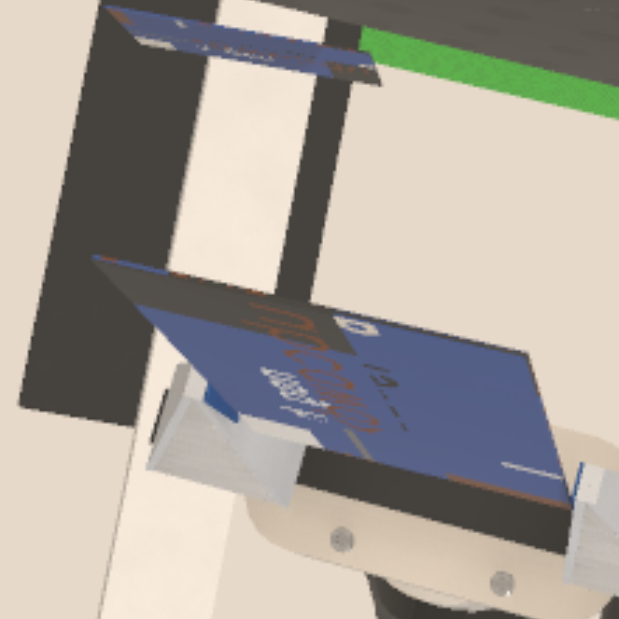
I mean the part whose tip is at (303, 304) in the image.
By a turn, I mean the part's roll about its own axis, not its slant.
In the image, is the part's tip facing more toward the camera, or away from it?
Toward
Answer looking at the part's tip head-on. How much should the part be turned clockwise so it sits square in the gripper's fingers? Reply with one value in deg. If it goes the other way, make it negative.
0
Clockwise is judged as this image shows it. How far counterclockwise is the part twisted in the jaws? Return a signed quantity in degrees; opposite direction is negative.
0
